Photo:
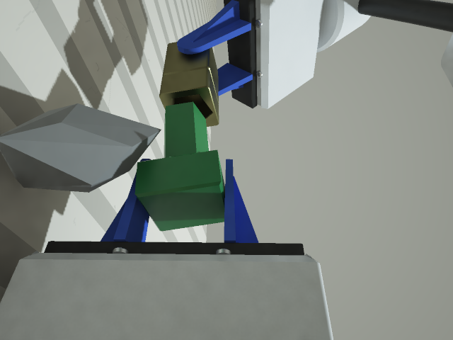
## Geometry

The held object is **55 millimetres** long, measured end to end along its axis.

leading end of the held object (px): (183, 117)
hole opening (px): (190, 110)
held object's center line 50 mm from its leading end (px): (186, 200)
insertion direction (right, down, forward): [-0.03, -0.79, 0.61]
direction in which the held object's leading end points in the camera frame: [-0.11, -0.80, 0.59]
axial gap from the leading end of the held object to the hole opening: 7.9 mm
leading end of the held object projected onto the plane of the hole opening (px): (184, 107)

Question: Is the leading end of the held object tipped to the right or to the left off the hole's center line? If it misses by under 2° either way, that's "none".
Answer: left

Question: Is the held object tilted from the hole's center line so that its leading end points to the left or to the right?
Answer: left

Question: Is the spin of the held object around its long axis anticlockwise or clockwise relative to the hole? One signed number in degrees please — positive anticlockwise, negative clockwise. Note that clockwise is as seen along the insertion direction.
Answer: -4

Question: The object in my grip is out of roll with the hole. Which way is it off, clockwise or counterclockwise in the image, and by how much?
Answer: Clockwise, by 4°.

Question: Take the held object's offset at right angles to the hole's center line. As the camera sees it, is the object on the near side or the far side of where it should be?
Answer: the near side

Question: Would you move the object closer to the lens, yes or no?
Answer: No
